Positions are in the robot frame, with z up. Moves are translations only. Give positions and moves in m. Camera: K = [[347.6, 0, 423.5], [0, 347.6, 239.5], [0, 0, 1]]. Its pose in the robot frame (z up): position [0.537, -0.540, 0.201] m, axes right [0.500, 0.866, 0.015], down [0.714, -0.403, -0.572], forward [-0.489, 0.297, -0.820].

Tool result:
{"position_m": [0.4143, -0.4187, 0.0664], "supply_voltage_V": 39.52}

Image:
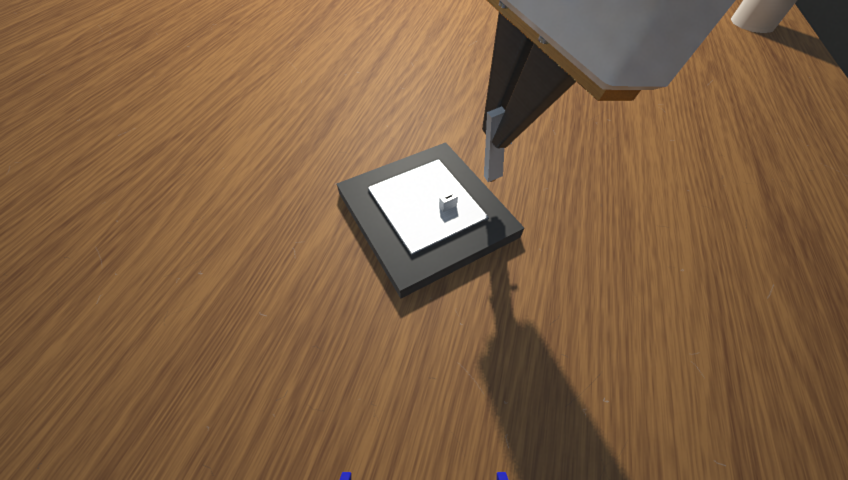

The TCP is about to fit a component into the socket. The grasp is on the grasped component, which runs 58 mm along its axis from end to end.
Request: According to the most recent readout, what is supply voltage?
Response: 39.52 V
